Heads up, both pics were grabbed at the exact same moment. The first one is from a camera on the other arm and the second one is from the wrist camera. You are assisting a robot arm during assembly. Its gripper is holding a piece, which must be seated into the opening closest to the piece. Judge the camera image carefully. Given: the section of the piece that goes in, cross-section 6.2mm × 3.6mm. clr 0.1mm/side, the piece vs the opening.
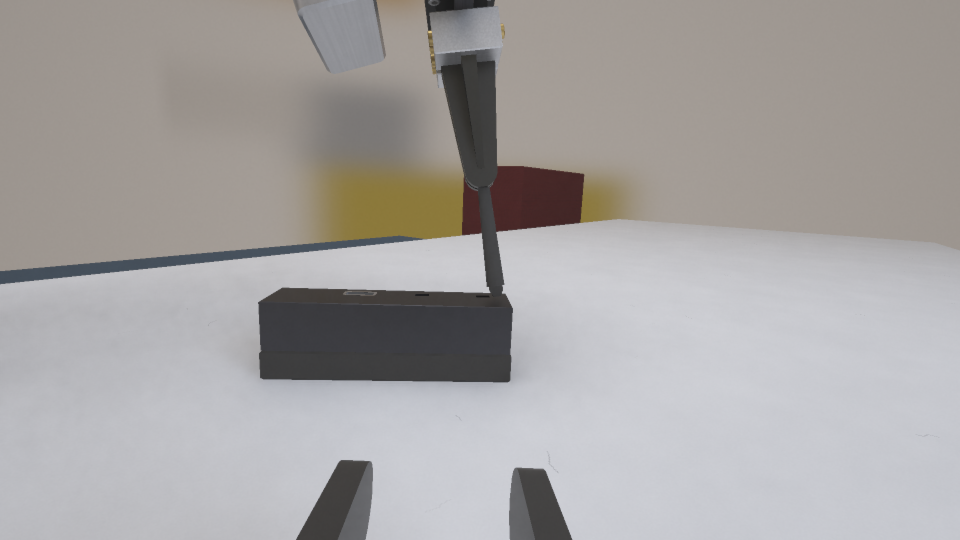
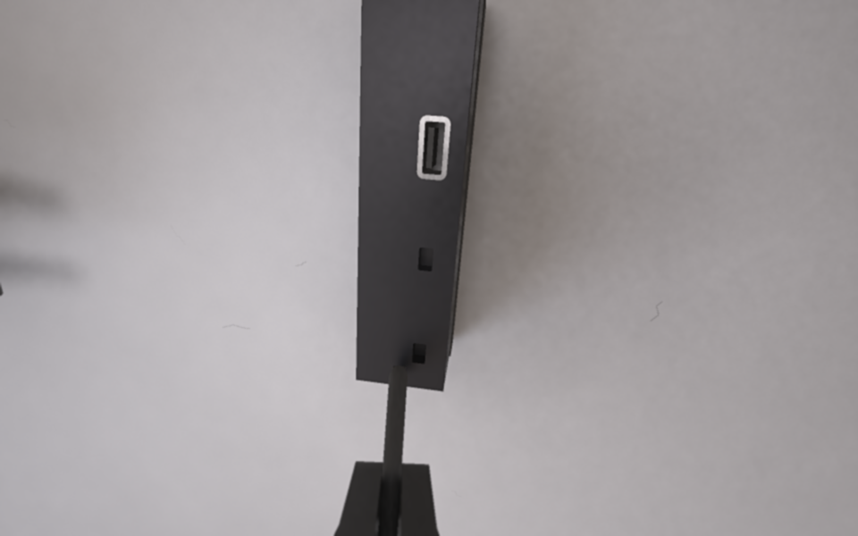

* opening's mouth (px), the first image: (482, 296)
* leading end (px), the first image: (496, 296)
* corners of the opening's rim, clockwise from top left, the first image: (475, 295), (489, 295), (489, 297), (476, 297)
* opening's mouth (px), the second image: (419, 353)
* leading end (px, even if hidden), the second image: (398, 372)
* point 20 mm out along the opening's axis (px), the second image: (407, 393)
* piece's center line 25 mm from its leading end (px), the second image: (395, 415)
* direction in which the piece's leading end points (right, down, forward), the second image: [-0.04, -0.19, 0.98]
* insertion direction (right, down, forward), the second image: [0.13, -0.32, 0.94]
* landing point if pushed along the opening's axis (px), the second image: (399, 369)
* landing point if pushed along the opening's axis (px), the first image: (496, 299)

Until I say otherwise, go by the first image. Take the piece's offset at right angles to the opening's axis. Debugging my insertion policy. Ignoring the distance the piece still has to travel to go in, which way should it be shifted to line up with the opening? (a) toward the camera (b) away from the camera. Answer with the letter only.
b

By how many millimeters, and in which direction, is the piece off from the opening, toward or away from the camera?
4.8 mm toward the camera

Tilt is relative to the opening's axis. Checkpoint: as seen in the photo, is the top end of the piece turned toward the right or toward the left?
left

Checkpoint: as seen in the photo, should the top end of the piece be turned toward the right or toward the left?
right

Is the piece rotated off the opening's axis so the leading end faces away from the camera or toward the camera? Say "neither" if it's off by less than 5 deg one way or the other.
toward

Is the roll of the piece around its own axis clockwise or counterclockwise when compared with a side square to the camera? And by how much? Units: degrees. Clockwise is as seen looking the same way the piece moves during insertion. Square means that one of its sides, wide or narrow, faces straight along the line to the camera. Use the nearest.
Hard to tell from this view: probably between 11 deg clockwise and 24 deg counterclockwise. I'd look again from closer, or from another side.
